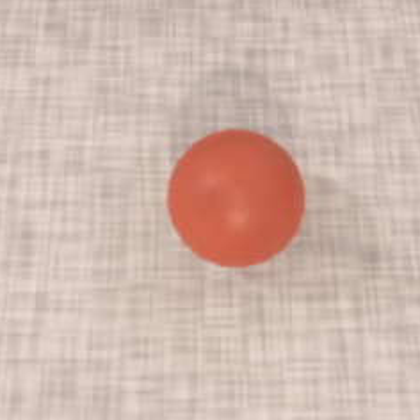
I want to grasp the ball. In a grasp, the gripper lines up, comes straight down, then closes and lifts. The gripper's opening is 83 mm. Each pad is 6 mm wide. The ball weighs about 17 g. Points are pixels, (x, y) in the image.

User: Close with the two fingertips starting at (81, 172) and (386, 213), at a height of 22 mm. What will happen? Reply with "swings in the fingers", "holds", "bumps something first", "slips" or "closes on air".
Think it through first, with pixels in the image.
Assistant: Way in: clear.
The fingers overlap it by 16 mm from their tips.
Width at the pads: 36 mm
Once gripped, the pads press on it about 10° from head-on.
Weight: about 17 g
Center of mass: (235, 197), 0 mm horizontally from the middle of where it's gripped
The pads can hold that.
Answer: holds
